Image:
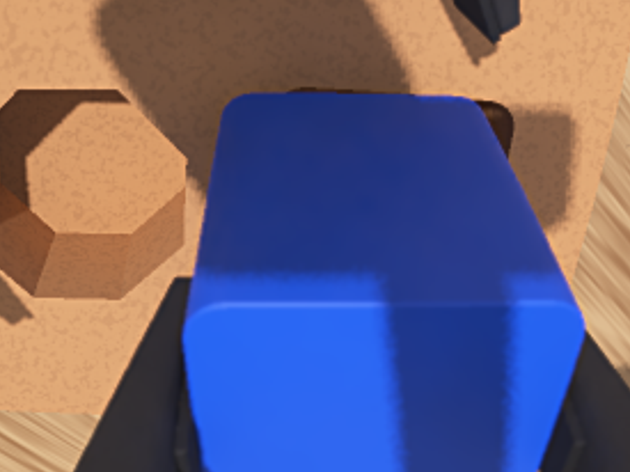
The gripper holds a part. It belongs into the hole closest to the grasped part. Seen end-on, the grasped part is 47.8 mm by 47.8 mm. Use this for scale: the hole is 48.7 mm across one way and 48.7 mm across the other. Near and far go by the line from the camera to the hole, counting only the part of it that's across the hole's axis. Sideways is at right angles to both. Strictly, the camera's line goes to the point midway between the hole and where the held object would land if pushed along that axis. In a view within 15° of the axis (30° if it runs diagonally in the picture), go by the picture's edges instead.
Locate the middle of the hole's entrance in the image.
(385, 209)
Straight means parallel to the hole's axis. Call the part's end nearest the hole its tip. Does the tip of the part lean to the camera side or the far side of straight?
It leans to the camera side, by 4°.
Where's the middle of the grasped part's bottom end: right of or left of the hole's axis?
Left
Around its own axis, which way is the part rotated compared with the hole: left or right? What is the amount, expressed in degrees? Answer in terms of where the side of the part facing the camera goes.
Left, 5 degrees
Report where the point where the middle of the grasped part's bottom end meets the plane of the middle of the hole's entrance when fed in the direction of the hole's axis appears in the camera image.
(345, 196)
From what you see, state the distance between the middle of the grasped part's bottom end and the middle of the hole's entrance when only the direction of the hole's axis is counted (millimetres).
5 mm
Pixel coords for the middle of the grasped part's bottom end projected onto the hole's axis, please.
(391, 220)
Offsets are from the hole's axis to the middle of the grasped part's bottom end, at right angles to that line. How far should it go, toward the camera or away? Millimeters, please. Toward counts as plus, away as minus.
-6 mm
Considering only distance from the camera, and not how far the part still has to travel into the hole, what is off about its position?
It is too close to the camera
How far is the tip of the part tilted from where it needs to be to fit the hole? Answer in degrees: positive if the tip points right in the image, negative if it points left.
+8°
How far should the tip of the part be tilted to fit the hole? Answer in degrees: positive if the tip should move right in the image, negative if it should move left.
-8°
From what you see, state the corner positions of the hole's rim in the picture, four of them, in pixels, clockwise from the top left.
(274, 85), (519, 103), (473, 312), (256, 310)
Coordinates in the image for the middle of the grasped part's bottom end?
(350, 207)
